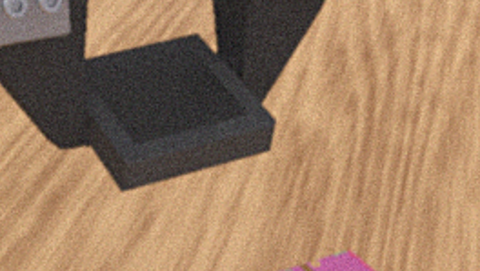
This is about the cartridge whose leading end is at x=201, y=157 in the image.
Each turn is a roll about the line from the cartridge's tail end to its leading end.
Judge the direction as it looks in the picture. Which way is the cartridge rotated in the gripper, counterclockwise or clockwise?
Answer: counterclockwise
